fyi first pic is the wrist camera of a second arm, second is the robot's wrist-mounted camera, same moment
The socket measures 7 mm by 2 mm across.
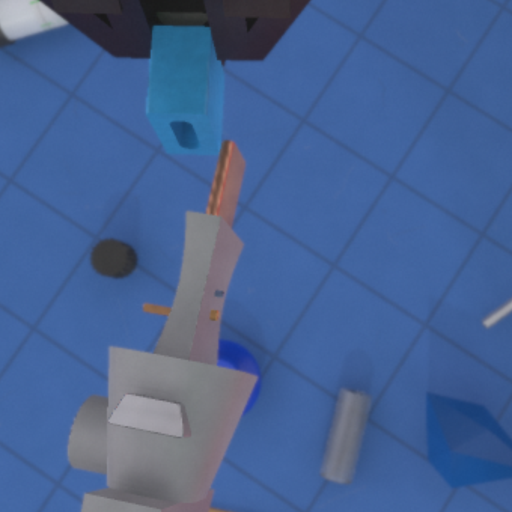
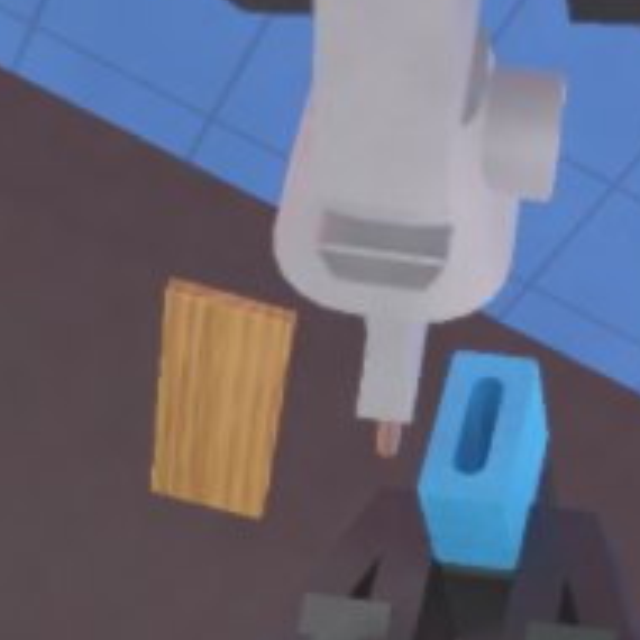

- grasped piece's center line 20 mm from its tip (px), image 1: x=183, y=378
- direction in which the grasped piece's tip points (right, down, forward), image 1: [0.18, -0.95, 0.24]
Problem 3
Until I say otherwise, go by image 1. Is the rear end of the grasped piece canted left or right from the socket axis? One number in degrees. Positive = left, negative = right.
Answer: 9
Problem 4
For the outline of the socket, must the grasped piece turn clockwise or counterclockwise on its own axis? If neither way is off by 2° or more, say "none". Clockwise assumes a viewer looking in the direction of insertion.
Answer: clockwise
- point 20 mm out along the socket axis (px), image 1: x=171, y=359
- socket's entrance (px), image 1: x=185, y=135
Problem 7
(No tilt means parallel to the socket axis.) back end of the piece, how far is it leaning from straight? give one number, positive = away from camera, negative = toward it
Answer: +2°
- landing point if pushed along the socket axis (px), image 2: x=398, y=431
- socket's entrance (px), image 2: x=479, y=424
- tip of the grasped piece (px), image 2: x=393, y=413
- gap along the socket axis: 2 mm
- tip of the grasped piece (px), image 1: x=234, y=152
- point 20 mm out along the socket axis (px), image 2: x=435, y=202
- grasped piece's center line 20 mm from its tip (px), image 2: x=400, y=193
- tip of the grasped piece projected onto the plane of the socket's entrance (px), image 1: x=235, y=132
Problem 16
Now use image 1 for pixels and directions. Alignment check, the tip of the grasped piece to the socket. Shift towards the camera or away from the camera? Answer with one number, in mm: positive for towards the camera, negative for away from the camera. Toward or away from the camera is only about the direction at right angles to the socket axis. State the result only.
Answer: -2
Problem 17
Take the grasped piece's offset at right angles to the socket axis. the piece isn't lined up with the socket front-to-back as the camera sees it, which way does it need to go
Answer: back, away from the camera
